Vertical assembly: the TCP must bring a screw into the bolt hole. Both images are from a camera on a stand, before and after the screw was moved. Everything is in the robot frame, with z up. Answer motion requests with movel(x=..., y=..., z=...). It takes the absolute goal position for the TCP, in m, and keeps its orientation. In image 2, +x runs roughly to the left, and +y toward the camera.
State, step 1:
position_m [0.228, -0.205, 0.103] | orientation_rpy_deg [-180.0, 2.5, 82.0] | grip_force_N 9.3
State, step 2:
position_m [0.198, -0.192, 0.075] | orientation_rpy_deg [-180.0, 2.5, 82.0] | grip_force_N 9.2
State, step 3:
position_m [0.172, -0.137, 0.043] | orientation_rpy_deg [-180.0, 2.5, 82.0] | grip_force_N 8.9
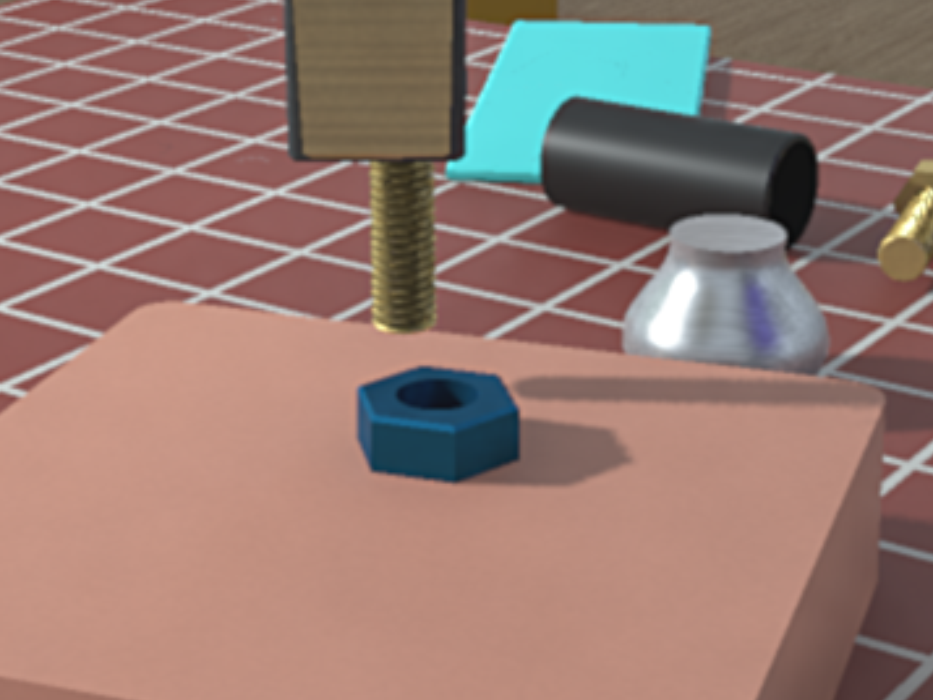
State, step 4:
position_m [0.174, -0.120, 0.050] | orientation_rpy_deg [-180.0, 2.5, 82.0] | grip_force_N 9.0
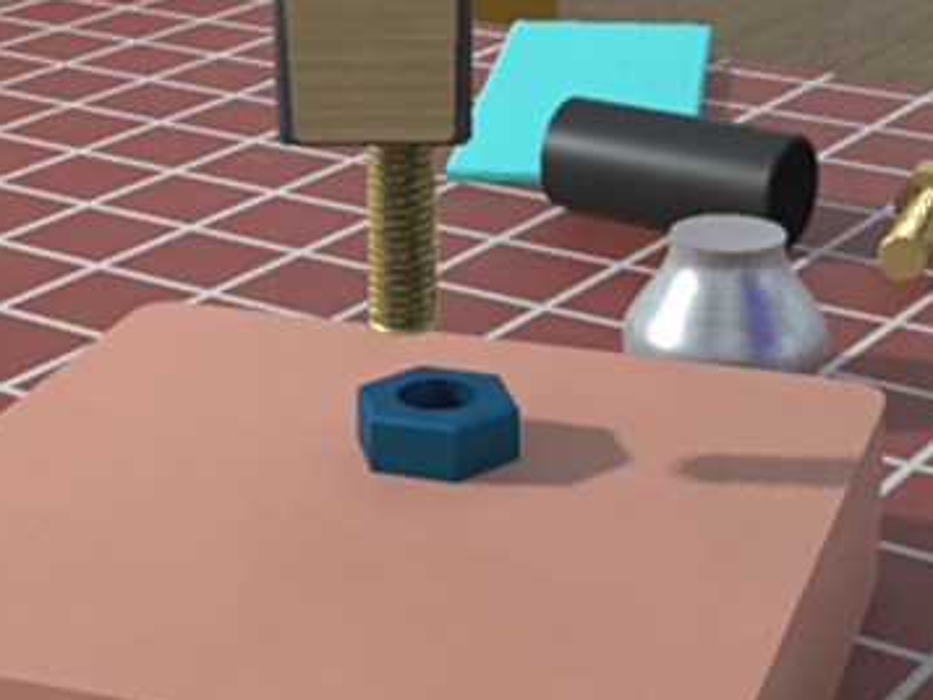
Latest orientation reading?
[-180.0, 2.5, 82.0]
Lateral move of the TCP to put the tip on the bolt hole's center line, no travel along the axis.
movel(x=0.171, y=-0.122, z=0.050)
